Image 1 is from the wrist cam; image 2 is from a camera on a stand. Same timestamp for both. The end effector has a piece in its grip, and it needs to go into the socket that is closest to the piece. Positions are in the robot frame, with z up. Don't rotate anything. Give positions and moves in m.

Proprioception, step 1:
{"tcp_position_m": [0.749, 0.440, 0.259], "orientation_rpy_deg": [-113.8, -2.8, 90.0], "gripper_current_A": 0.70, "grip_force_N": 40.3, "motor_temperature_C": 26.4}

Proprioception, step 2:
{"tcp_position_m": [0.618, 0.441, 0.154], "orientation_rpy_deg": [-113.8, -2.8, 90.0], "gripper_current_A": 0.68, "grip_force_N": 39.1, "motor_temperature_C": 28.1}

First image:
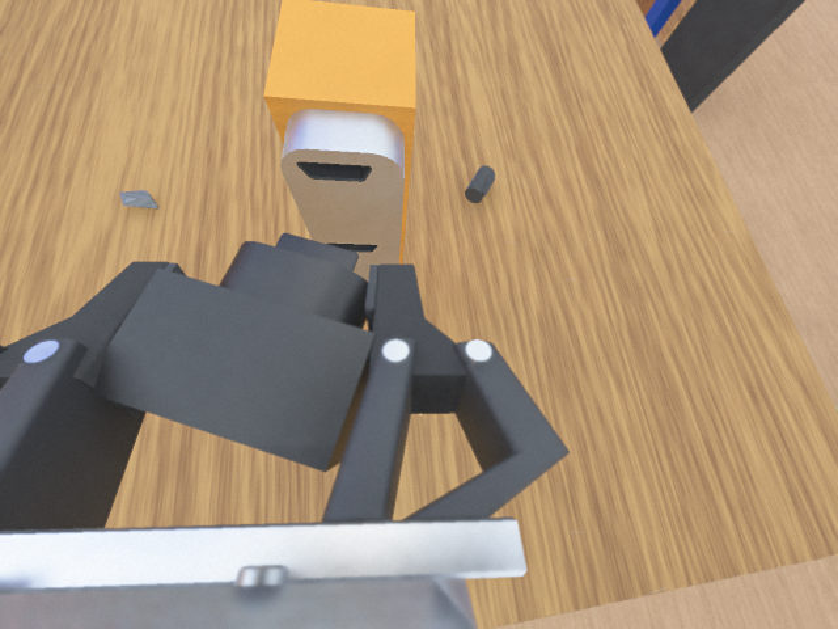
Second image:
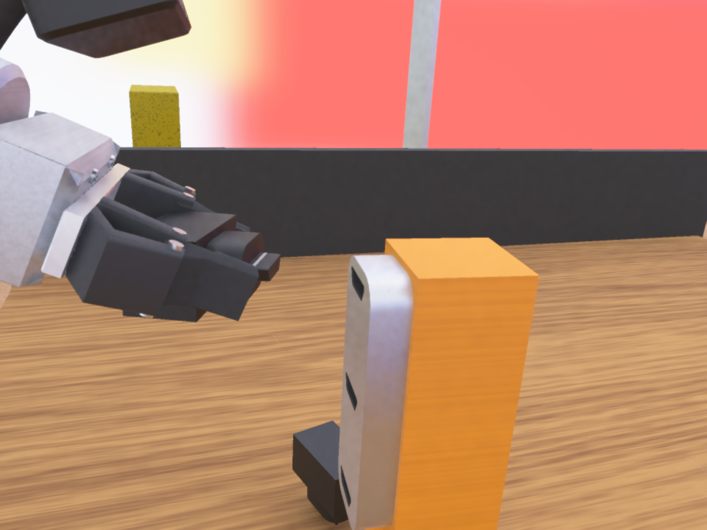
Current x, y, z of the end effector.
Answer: [0.618, 0.441, 0.154]
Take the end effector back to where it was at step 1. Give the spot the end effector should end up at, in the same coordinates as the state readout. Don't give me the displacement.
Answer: [0.749, 0.440, 0.259]
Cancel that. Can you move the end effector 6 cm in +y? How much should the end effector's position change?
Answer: [0.000, 0.060, 0.000]
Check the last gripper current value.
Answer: 0.68 A
